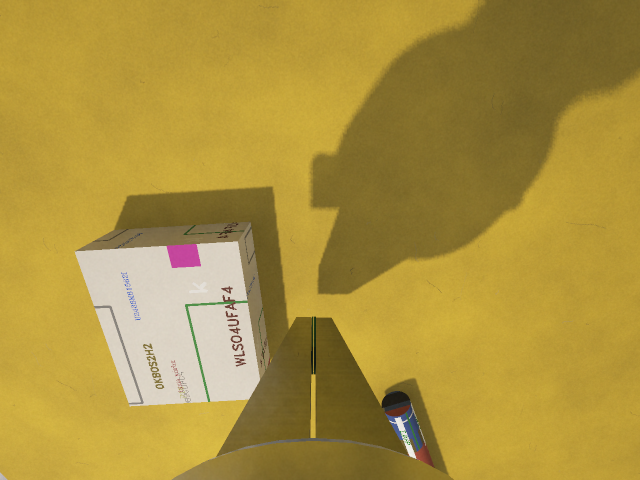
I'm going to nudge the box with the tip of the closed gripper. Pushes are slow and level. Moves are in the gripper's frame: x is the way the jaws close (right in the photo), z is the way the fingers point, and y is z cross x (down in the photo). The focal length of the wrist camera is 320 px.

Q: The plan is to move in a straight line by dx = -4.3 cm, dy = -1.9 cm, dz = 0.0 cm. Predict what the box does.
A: It slides, and turns counterclockwise by about 20° (seen from above).

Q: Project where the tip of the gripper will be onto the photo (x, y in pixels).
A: (213, 291)

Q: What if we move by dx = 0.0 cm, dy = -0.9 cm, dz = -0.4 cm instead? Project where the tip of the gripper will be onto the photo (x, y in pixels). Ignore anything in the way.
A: (313, 317)
